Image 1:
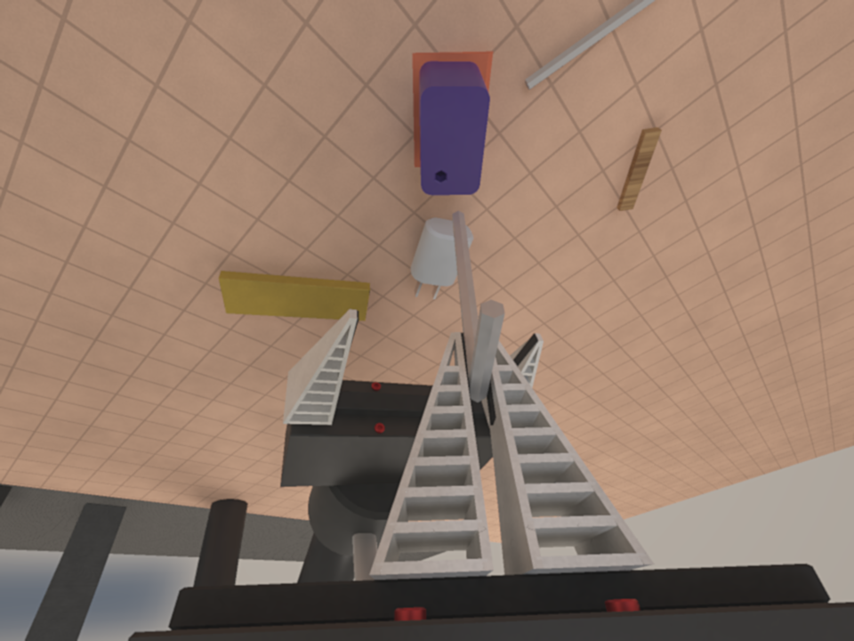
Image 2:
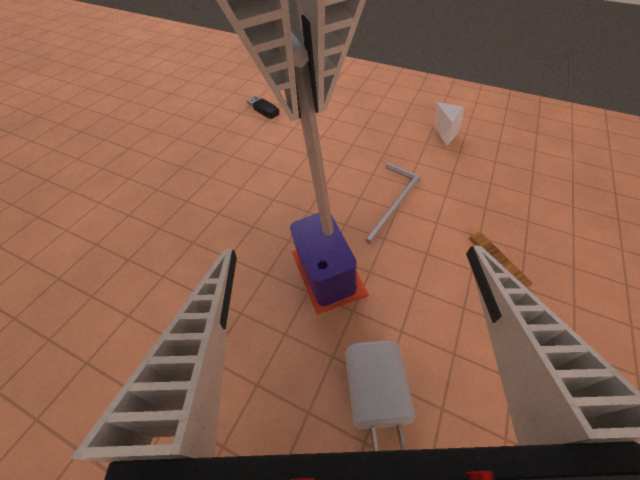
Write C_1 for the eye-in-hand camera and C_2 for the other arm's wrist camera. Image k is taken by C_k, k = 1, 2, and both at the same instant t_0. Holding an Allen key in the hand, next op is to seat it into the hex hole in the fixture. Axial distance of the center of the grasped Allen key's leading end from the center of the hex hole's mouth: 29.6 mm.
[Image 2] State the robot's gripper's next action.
Shift the Allen key 6 mm left. Then slide it straight in.
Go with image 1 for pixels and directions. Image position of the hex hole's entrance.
[440, 177]
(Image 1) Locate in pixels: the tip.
[458, 216]
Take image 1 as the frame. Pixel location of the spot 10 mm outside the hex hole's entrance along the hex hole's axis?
[442, 188]
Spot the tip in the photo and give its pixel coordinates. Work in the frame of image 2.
[328, 231]
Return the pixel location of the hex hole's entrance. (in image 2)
[322, 264]
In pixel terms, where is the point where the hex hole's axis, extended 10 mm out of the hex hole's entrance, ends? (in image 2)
[320, 255]
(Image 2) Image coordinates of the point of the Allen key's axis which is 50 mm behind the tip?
[313, 147]
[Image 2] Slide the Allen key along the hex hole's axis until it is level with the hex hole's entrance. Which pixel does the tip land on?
[332, 263]
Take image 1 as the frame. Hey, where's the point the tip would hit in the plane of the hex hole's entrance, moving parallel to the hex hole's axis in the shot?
[452, 179]
